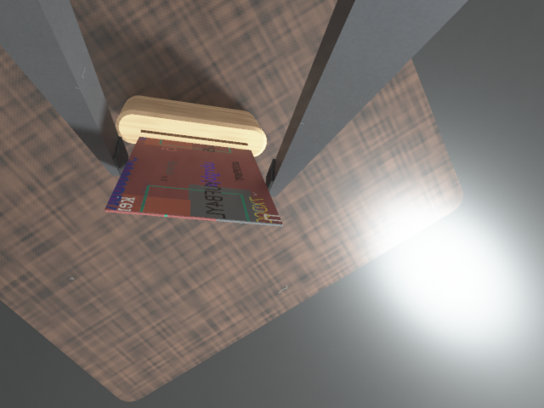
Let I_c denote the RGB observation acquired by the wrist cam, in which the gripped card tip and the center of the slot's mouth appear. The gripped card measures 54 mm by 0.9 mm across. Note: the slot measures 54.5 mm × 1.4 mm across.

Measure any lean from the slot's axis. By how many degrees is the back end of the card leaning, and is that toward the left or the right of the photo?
2°, toward the left.
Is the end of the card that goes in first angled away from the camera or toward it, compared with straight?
away
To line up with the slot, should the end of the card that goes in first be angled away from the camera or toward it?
toward
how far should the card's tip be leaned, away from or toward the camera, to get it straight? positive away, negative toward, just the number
-2°
